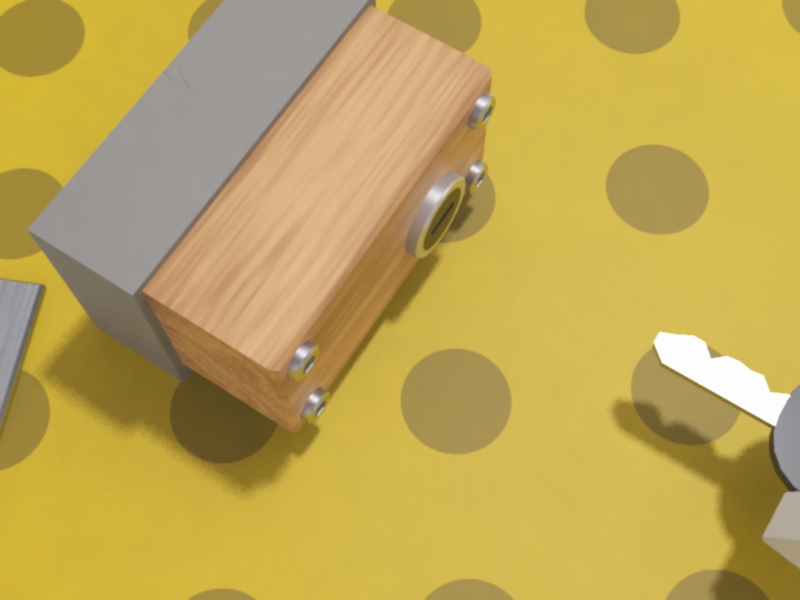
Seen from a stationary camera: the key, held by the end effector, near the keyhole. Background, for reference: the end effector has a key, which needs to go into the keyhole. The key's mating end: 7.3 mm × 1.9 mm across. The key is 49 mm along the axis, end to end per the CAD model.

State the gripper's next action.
It's lined up and straight, so slide it straight in.
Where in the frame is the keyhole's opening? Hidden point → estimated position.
[442, 219]
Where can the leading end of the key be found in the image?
[655, 339]
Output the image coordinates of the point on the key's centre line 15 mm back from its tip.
[732, 382]
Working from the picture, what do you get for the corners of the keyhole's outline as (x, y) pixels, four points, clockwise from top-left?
[453, 200], [452, 206], [431, 237], [431, 231]
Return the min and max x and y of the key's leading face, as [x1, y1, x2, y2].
[652, 332, 659, 346]
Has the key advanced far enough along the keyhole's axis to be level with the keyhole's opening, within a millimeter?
no
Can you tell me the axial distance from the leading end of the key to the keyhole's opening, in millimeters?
44.6
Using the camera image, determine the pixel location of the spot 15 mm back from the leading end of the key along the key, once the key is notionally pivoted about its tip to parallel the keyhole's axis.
[732, 382]
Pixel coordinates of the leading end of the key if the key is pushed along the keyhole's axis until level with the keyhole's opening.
[442, 219]
